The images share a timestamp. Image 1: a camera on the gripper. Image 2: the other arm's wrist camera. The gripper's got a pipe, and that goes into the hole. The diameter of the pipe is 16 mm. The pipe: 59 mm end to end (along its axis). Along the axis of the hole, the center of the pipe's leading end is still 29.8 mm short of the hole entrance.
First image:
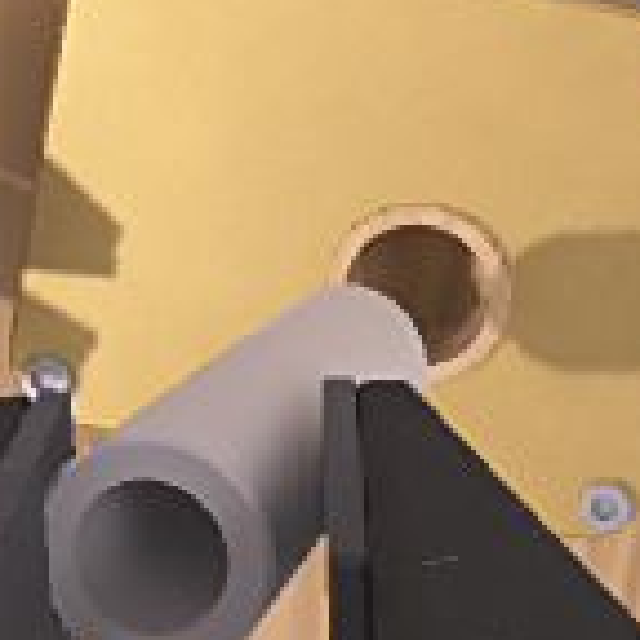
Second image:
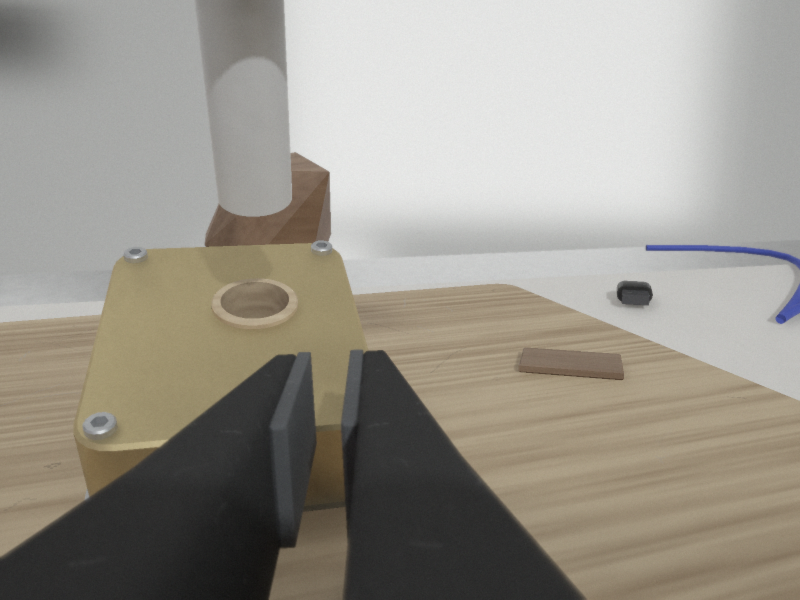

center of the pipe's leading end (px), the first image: [344, 365]
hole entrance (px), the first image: [416, 296]
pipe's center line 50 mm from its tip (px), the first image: [191, 516]
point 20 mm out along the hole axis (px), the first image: [401, 339]
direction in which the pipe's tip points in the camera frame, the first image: [0.19, -0.15, 0.97]
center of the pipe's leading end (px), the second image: [255, 197]
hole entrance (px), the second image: [255, 299]
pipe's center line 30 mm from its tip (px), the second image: [244, 61]
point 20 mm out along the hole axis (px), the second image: [251, 227]
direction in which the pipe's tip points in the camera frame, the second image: [-0.06, 0.78, 0.63]
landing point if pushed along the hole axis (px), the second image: [260, 309]
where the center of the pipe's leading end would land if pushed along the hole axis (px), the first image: [374, 296]
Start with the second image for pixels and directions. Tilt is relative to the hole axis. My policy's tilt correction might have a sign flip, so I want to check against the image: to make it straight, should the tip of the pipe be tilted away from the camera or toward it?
The tip should be tilted toward the camera.
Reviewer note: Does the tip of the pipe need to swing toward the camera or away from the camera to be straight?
The tip needs to swing 6° toward the camera.
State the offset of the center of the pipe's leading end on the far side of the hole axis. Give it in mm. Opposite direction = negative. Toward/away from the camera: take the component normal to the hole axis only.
-4.6
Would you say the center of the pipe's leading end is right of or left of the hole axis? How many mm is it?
right, 1.1 mm
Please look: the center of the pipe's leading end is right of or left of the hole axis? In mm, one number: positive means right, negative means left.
1.1
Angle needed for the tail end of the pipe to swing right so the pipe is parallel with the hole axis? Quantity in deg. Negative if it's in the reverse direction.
2
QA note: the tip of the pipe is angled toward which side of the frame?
Right
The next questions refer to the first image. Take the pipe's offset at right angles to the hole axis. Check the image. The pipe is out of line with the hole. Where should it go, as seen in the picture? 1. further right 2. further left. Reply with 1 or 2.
1
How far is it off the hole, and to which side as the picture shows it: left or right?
4.7 mm to the left
